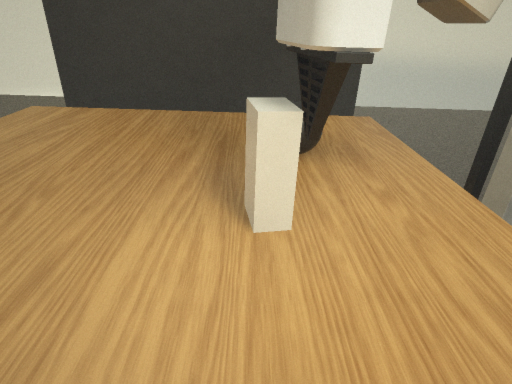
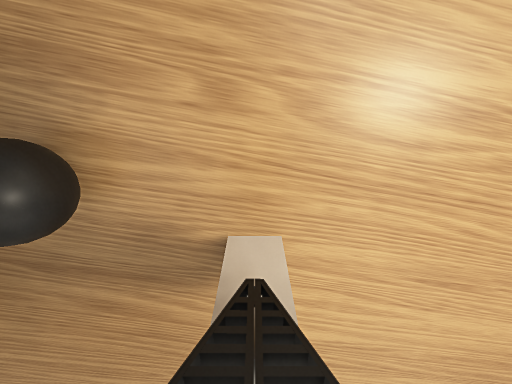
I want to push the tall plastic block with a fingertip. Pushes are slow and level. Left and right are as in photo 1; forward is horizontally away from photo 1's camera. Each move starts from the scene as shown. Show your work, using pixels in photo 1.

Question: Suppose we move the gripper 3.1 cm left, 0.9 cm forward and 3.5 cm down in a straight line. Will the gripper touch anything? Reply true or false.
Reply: Path of the gripper's tip: (311, 138) to (269, 172)
Height above the table: 7.0 cm to 3.5 cm
After 1.8 cm, a finger hits the tall plastic block at (285, 97).
Answer: true

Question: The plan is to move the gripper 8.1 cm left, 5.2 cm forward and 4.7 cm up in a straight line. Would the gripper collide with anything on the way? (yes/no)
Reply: Path of the gripper's tip: (311, 138) to (215, 65)
Height above the table: 7.0 cm to 11.7 cm
After 1.9 cm, a finger hits the tall plastic block at (287, 99).
Answer: yes
